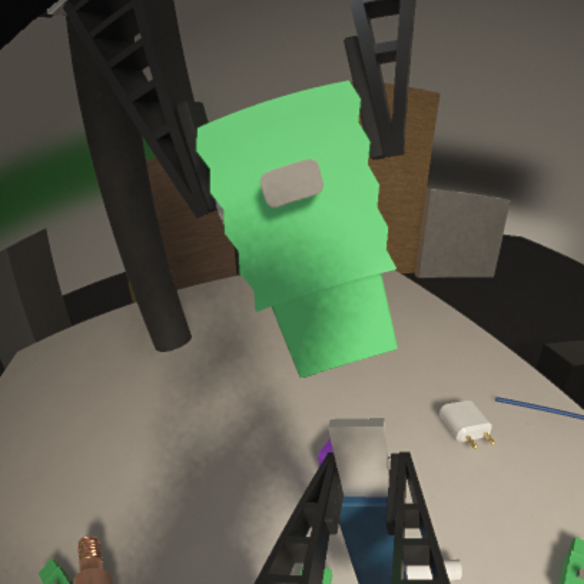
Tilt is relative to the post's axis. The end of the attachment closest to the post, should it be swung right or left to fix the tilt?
It should be swung left.

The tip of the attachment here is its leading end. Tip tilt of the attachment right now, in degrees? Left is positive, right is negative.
-9°

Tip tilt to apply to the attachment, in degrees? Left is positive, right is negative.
+9°

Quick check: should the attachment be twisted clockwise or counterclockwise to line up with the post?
clockwise

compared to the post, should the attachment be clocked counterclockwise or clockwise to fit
clockwise

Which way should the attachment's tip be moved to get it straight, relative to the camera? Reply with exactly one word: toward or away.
away

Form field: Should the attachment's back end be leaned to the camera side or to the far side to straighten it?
The back end should be leaned 2° to the camera side.

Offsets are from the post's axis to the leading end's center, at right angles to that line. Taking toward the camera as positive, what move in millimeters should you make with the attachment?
5.5 mm

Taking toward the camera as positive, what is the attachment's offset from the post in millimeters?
-5.5 mm

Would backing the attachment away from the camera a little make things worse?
Yes

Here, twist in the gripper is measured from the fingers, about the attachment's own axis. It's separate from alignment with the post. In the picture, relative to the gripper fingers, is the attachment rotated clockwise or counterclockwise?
It's rotated counterclockwise.

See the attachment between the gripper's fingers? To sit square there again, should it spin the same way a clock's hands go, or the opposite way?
It should spin the same way as a clock's hands, by 15°.

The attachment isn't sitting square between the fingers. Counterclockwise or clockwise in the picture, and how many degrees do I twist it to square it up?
Clockwise, 15°
